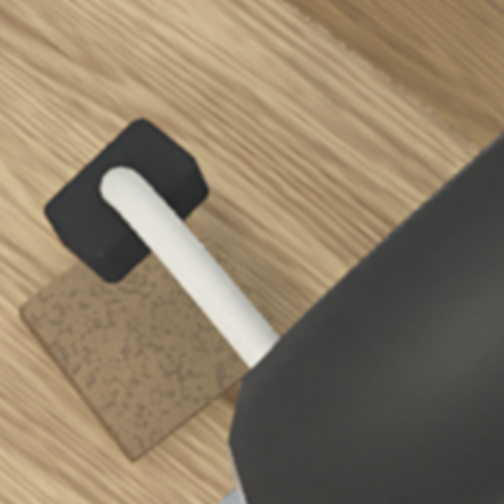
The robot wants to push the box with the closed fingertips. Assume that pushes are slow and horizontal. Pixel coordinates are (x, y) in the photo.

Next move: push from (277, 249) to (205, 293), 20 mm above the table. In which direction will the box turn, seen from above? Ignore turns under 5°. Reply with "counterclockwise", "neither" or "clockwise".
neither

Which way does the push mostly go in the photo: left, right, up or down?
left
